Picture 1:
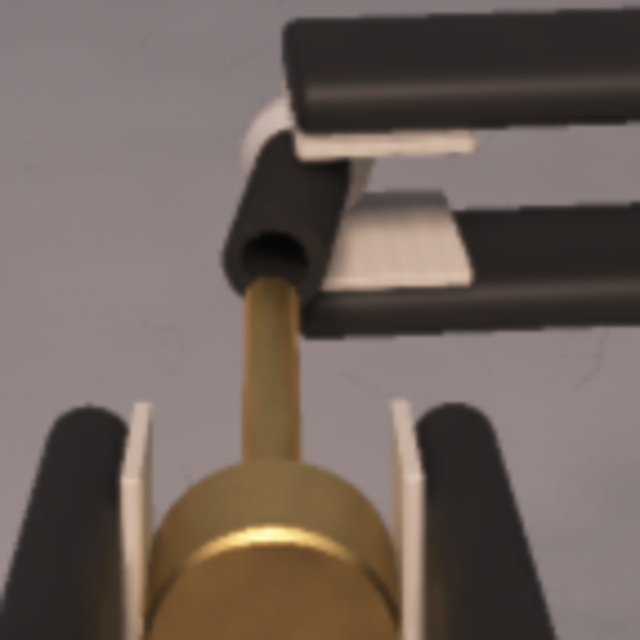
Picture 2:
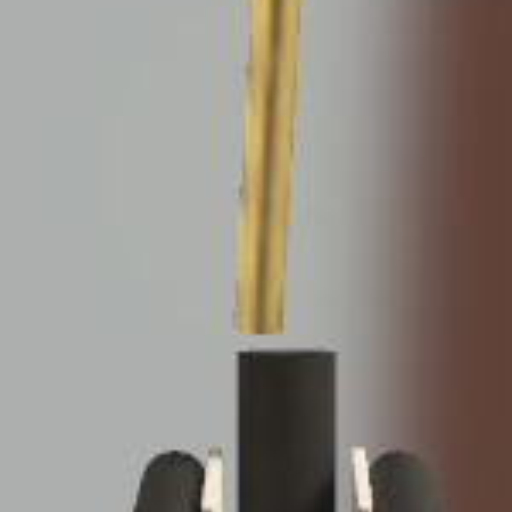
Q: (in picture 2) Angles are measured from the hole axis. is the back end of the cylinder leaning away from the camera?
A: no
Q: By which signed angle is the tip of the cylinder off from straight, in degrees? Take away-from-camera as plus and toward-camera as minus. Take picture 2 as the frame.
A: +8°
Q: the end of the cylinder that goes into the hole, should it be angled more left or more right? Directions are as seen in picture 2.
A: right
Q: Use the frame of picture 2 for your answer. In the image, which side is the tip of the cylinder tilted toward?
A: Left
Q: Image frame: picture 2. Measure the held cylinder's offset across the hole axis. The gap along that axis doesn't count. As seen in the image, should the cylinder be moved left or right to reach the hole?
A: Right
